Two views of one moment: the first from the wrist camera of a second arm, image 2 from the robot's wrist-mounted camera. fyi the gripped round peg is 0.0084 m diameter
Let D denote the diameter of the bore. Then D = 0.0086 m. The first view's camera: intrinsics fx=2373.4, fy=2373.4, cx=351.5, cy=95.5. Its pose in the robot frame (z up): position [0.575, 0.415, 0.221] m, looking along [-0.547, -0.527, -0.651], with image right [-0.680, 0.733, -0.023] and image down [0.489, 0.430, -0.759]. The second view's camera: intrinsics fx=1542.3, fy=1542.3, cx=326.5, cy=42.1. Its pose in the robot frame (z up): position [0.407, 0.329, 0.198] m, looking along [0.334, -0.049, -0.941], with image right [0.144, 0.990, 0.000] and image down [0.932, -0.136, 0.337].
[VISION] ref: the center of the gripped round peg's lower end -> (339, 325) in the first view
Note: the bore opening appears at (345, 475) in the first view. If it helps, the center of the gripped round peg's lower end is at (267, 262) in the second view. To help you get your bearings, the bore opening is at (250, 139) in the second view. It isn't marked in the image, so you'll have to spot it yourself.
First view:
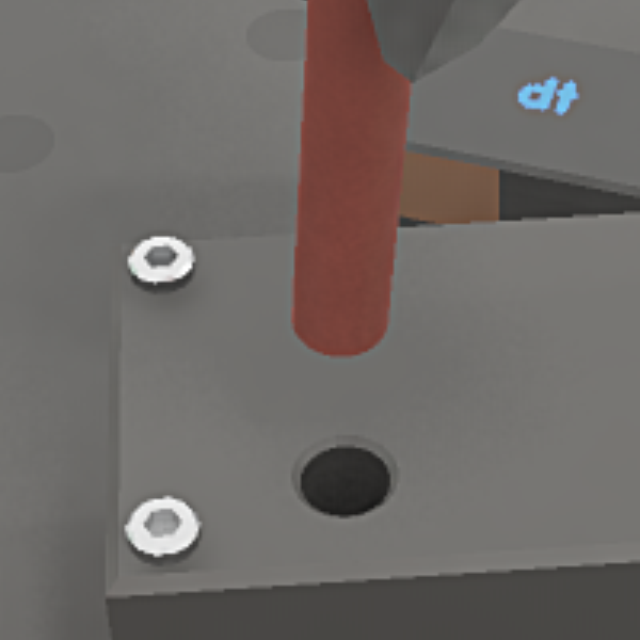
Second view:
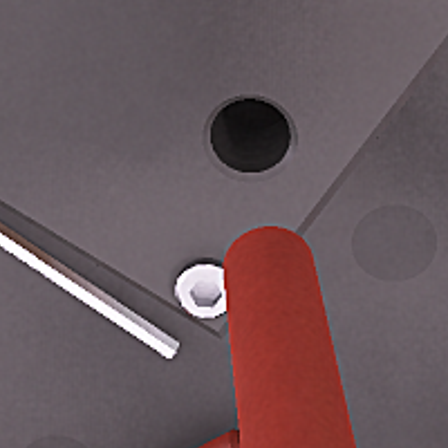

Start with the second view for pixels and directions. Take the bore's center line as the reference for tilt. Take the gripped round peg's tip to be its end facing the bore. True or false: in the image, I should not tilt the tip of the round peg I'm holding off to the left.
True
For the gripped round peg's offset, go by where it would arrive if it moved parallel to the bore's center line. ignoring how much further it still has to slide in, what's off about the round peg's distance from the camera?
it's too far
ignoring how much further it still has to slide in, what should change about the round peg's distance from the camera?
make it closer
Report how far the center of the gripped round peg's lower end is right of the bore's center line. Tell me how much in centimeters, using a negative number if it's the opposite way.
0.3
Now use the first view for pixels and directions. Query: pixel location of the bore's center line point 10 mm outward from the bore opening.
(342, 404)
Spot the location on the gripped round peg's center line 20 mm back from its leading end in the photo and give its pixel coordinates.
(350, 170)
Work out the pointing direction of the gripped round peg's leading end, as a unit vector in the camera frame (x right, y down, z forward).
[-0.05, 0.70, 0.71]
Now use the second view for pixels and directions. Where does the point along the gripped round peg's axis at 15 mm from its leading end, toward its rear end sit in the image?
(281, 346)
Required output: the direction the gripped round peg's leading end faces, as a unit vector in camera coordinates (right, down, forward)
[-0.11, -0.33, 0.94]
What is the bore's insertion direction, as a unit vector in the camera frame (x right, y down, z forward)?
[0.00, -0.34, 0.94]
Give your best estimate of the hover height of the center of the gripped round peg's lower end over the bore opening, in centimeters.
2.4
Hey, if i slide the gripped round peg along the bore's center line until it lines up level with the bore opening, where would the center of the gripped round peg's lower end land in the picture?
(275, 156)
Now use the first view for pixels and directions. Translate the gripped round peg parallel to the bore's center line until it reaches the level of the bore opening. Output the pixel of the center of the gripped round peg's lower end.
(346, 503)
